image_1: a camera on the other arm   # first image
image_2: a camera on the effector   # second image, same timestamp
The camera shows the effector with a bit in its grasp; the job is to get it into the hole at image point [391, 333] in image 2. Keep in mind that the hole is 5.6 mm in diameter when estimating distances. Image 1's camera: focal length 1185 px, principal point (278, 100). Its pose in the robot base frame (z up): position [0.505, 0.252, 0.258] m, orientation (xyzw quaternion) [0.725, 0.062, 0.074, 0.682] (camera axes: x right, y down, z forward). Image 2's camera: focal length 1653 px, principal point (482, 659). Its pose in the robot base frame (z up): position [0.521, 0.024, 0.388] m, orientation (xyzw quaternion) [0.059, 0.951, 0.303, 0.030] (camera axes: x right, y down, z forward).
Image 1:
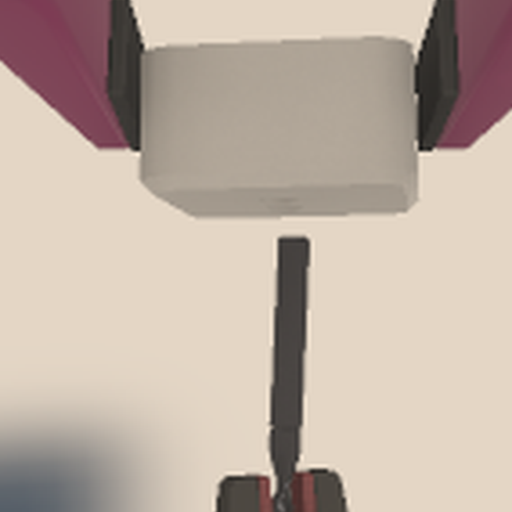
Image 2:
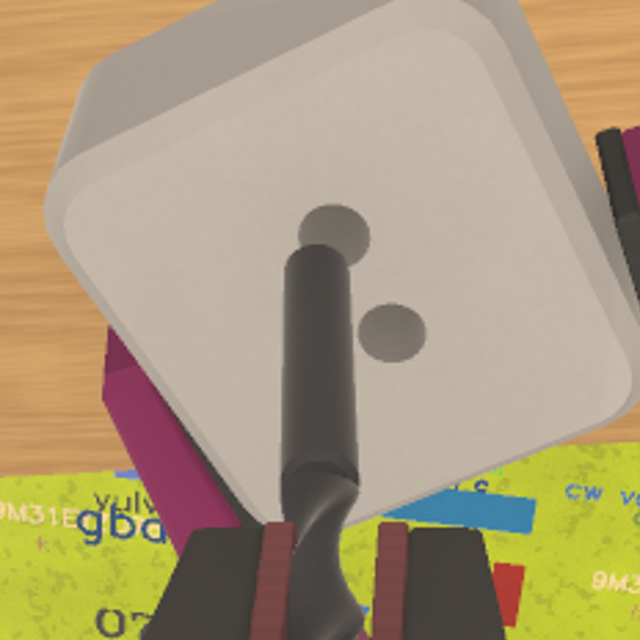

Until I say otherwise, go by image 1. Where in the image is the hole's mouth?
(278, 201)
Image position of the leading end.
(294, 236)
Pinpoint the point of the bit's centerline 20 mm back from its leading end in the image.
(288, 367)
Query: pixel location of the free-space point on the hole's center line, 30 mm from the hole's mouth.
(280, 409)
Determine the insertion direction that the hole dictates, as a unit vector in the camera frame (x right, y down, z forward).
[-0.01, -0.98, 0.21]
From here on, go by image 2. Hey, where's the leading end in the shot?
(316, 271)
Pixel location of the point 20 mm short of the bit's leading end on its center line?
(318, 410)
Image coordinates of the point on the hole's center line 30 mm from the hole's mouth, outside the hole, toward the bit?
(389, 569)
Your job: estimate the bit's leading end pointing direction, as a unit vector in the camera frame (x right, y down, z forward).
[-0.08, -0.65, 0.76]
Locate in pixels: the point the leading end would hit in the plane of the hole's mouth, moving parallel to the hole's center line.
(319, 242)
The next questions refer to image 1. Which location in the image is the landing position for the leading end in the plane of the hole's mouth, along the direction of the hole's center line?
(293, 208)
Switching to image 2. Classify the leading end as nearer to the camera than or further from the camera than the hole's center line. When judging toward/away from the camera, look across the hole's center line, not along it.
nearer
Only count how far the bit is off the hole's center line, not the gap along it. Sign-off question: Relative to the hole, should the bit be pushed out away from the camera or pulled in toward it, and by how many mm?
Out away from the camera, 7.9 mm
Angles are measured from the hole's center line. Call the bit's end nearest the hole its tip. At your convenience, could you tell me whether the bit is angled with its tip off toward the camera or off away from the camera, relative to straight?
Away
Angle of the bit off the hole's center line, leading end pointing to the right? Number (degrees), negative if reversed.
-2.5
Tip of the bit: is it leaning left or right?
Left.
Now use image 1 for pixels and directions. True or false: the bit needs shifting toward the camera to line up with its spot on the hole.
True
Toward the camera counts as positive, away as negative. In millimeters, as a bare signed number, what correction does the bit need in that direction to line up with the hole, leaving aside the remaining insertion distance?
9.7
